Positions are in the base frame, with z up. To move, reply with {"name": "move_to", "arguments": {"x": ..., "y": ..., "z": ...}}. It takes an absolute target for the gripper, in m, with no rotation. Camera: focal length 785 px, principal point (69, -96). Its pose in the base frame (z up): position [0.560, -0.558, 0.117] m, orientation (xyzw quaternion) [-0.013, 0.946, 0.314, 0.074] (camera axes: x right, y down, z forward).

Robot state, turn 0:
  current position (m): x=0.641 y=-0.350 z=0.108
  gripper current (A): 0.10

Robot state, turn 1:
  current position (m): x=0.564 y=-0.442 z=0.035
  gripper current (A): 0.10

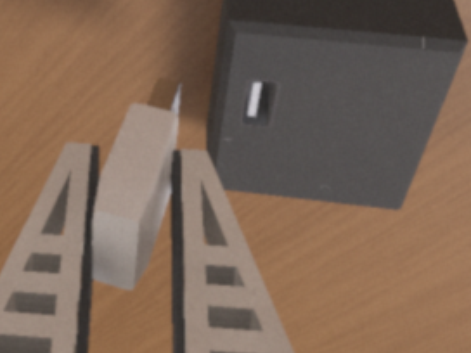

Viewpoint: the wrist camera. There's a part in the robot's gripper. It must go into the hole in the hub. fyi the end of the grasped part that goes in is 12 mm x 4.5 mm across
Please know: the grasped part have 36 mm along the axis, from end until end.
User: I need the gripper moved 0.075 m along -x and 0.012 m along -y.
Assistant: {"name": "move_to", "arguments": {"x": 0.489, "y": -0.454, "z": 0.035}}

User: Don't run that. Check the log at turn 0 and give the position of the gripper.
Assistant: x=0.641 y=-0.350 z=0.108
